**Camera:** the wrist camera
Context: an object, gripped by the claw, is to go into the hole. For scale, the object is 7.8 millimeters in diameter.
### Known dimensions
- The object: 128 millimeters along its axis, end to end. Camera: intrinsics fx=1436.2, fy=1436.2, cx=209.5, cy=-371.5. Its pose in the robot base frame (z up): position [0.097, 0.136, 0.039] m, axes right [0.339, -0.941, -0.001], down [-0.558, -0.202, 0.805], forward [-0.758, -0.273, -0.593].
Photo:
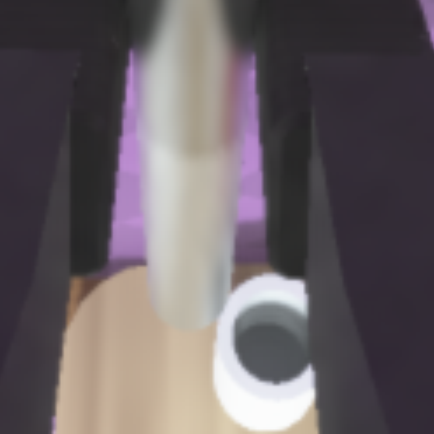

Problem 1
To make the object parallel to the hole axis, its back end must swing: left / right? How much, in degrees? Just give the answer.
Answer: 0°

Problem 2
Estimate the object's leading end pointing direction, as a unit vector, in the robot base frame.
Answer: [-0.94, -0.33, 0.04]

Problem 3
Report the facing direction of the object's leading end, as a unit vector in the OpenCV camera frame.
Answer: [-0.01, 0.62, 0.78]

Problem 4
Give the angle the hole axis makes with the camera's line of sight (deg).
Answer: 11

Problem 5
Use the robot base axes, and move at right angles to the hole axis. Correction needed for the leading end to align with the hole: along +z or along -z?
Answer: +z

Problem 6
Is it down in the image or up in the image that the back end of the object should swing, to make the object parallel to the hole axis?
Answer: down

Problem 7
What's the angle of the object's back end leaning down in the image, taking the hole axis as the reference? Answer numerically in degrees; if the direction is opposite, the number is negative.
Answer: -2

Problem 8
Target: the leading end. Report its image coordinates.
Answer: [189, 286]

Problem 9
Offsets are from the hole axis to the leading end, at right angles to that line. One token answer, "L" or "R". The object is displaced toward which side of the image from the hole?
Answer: L

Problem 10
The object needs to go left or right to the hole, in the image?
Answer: Right

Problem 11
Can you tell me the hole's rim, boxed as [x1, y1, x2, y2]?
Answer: [232, 290, 317, 383]

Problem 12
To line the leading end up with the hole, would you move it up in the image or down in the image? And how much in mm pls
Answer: 2.8 mm down

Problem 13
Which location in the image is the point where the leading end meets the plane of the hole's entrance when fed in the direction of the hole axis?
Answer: [188, 305]

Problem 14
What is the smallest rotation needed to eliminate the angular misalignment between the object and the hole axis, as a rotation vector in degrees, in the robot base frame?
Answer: [1, -2, 0]

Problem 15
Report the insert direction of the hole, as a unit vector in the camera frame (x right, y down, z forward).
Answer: [-0.02, 0.59, 0.81]

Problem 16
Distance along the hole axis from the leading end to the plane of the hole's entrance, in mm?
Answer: Hard to tell when looking along the axis: probably 0 to 14 mm. A look from the side would help.

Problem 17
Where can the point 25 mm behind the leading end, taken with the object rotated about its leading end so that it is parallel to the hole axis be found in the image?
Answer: [190, 216]

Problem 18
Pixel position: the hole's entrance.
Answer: [275, 336]

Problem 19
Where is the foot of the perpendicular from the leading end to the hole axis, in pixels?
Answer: [279, 318]

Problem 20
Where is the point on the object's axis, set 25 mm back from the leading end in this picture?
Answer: [190, 203]

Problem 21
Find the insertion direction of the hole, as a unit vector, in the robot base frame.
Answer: [-0.95, -0.32, 0.00]
